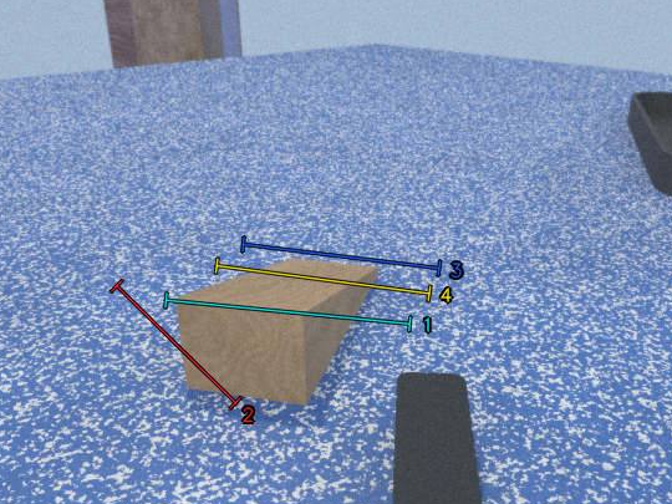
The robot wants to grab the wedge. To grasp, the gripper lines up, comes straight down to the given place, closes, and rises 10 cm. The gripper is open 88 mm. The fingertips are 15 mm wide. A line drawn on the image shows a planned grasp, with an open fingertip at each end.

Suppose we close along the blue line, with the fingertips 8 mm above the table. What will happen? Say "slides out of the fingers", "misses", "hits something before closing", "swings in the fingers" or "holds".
misses
